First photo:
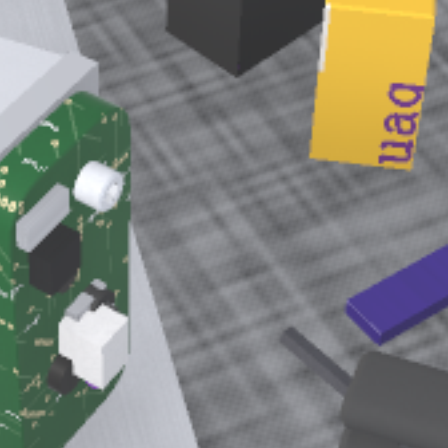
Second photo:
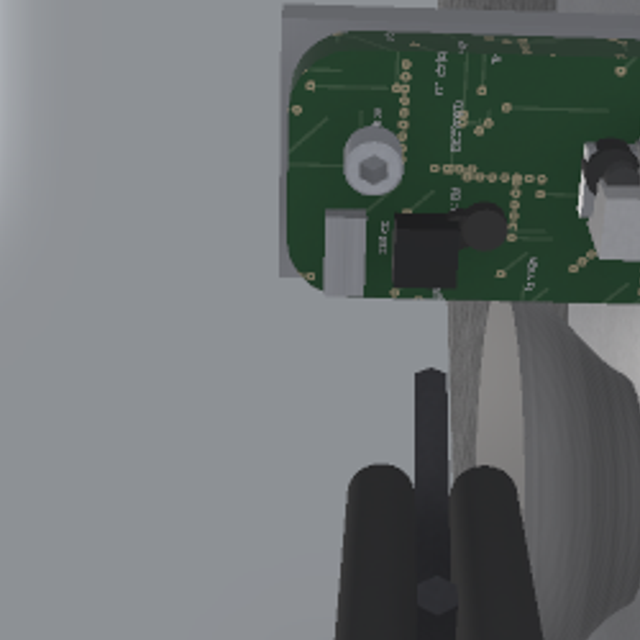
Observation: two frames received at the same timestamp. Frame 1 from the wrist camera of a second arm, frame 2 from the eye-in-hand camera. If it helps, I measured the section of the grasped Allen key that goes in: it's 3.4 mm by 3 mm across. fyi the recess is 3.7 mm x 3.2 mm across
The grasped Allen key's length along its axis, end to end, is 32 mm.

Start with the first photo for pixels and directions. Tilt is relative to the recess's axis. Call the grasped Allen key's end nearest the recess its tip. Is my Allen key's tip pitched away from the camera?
Yes.
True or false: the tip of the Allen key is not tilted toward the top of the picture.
False
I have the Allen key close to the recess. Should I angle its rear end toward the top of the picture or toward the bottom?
Top
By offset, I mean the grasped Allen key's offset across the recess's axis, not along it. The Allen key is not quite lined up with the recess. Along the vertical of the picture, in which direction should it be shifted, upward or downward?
Upward
